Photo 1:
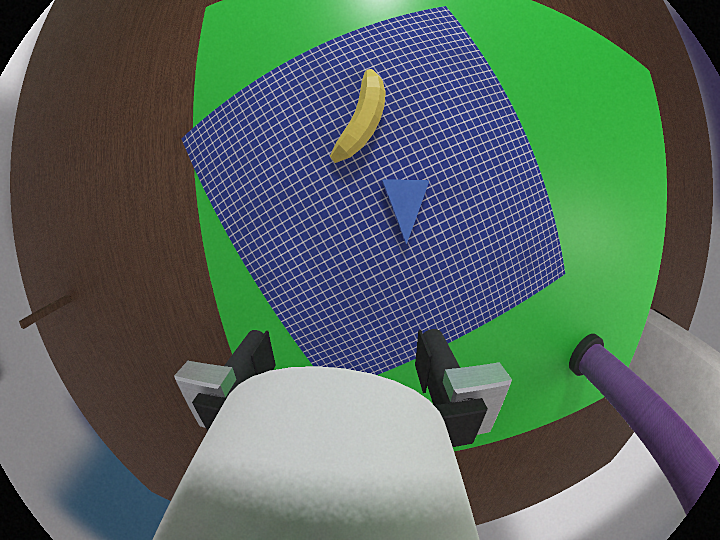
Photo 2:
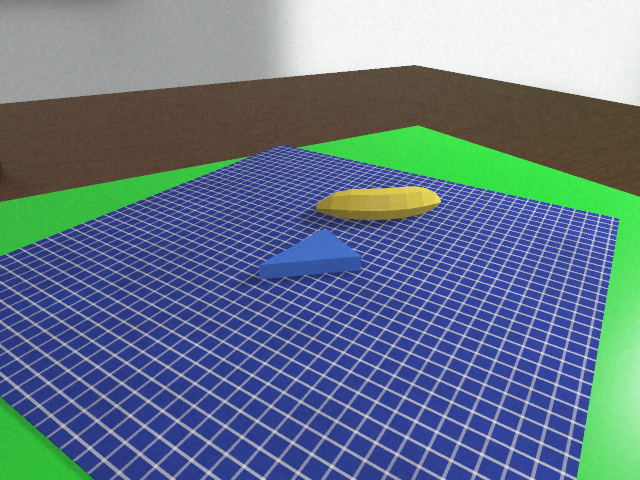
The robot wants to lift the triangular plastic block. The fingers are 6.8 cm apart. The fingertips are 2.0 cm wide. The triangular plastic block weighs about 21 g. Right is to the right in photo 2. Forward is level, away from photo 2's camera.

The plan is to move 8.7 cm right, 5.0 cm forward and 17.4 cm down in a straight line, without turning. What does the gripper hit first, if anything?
Nothing
